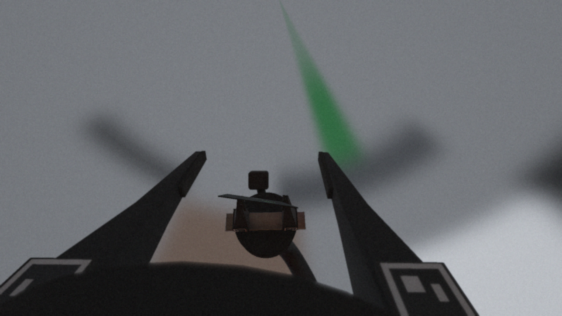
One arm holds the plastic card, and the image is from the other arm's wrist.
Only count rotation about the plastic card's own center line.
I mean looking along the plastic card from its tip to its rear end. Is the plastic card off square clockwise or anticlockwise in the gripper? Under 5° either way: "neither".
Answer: Clockwise
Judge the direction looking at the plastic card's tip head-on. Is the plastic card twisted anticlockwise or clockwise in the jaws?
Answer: Clockwise
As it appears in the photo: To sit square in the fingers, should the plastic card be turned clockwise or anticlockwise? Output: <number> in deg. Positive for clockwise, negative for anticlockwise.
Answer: -10
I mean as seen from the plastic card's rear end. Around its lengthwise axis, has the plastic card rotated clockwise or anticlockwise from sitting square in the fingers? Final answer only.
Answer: Anticlockwise
